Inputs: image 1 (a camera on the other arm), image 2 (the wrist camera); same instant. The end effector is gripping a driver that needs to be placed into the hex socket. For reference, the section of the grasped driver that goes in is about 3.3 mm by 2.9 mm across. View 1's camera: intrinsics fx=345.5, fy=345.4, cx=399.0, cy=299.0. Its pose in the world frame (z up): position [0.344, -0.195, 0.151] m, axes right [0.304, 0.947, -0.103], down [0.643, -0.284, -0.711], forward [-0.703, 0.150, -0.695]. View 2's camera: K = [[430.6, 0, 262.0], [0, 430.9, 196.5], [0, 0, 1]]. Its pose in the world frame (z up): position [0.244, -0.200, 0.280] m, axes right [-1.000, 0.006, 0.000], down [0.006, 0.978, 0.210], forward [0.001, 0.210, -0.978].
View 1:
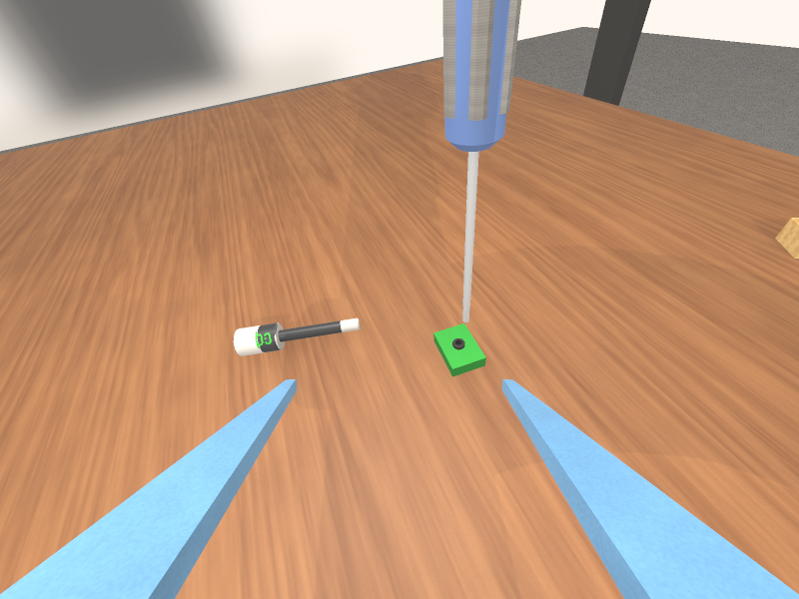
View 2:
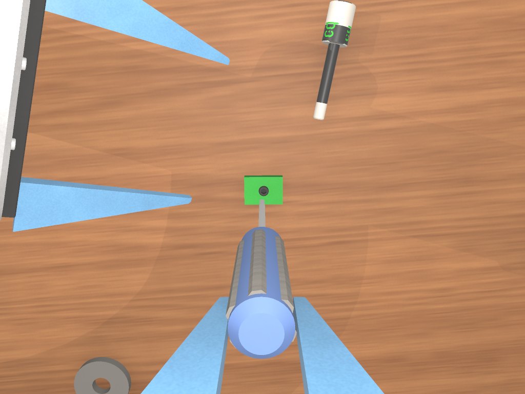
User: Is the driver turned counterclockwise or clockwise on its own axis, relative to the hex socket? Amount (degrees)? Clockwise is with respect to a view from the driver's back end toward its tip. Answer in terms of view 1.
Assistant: Hard to tell from this view: probably between 12.0° clockwise and 34.0° counterclockwise. A closer look or another angle would help.

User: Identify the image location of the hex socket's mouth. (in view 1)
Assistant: (458, 342)

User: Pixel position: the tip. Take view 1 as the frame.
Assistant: (465, 320)

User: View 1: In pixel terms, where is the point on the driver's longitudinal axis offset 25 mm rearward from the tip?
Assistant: (467, 281)

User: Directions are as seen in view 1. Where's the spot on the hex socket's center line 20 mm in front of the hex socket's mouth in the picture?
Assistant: (459, 316)

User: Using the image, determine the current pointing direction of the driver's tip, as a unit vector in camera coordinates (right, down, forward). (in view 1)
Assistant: [0.10, 0.71, 0.70]

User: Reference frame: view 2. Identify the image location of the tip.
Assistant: (262, 201)

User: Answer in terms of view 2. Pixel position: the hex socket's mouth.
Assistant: (263, 191)

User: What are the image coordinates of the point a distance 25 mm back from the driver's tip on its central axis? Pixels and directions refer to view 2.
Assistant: (262, 211)

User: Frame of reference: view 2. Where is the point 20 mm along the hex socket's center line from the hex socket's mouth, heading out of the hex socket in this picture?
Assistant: (263, 198)

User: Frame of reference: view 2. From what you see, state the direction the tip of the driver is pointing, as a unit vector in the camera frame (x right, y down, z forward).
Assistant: [0.00, -0.21, 0.98]

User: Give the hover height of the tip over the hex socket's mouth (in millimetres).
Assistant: 16.8

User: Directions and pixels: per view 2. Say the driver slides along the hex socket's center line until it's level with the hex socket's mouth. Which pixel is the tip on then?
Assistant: (262, 195)

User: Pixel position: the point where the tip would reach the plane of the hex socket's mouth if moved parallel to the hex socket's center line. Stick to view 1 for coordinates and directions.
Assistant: (464, 342)

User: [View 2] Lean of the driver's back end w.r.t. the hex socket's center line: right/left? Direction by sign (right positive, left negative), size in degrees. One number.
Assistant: 0.0
